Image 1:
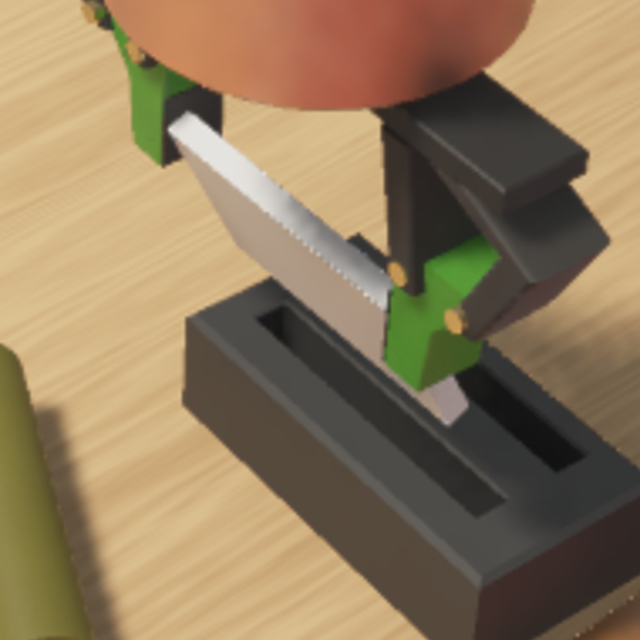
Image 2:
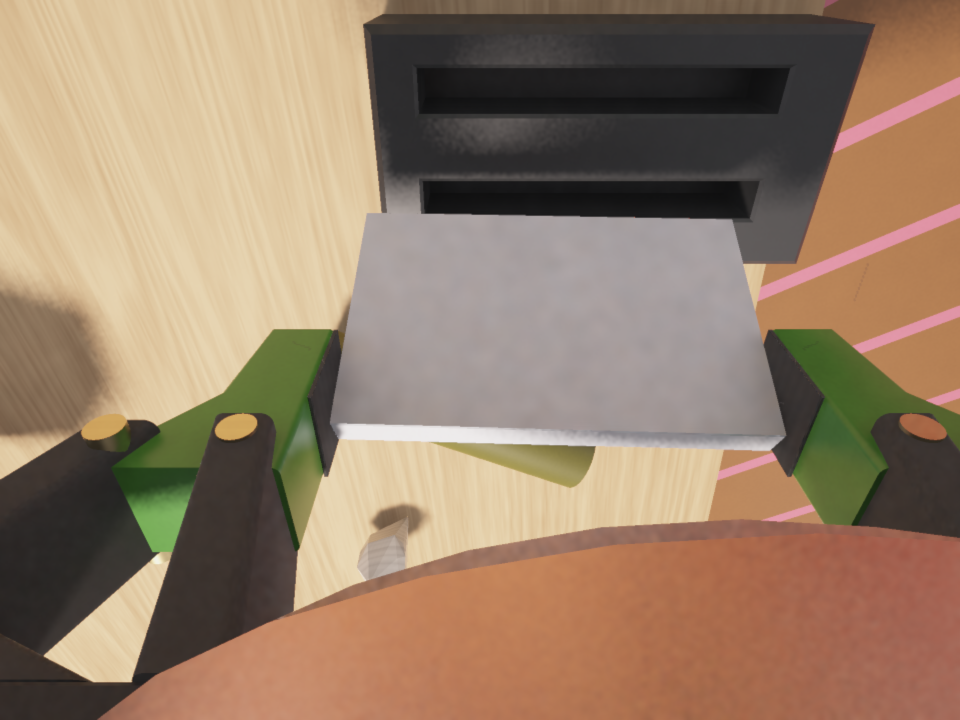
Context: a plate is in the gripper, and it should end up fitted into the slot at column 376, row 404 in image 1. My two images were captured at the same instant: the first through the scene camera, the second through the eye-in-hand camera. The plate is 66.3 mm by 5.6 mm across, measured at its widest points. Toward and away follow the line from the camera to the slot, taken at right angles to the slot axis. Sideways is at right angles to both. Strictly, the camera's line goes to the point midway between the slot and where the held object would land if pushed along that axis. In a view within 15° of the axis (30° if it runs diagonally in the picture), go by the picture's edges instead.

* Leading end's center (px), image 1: (348, 323)
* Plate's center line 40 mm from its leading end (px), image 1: (286, 213)
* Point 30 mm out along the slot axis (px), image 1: (387, 291)
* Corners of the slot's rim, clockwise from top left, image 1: (255, 316), (285, 301), (507, 498), (476, 515)
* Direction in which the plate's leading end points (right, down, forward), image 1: [0.33, 0.59, 0.74]
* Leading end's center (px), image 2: (546, 226)
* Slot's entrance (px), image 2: (589, 201)
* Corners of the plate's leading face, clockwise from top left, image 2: (366, 212), (731, 218), (721, 240), (372, 233)
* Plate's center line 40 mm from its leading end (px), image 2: (553, 423)
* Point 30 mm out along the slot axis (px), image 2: (618, 263)
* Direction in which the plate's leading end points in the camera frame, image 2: [0.03, -0.86, 0.51]
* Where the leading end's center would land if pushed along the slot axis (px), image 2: (540, 200)
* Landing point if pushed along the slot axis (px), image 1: (344, 375)
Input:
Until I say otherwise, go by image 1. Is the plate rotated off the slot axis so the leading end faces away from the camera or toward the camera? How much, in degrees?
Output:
Away, 17°
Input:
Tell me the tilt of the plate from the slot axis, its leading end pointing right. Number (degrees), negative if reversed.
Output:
19
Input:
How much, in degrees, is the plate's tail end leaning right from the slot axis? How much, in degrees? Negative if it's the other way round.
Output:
-19
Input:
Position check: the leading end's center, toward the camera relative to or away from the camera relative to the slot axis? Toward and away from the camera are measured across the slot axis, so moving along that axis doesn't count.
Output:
Away
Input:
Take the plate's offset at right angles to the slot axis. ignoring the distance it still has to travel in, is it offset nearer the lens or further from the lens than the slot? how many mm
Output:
further from the lens, 7.5 mm
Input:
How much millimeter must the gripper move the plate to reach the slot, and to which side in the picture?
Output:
7.0 mm to the right
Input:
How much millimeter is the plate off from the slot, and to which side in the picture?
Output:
7.0 mm to the left
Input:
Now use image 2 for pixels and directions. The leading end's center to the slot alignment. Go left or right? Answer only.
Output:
Right
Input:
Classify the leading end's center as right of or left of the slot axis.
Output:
Left
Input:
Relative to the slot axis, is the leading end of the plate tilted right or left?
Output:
Right
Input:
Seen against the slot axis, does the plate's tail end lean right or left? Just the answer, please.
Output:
Left
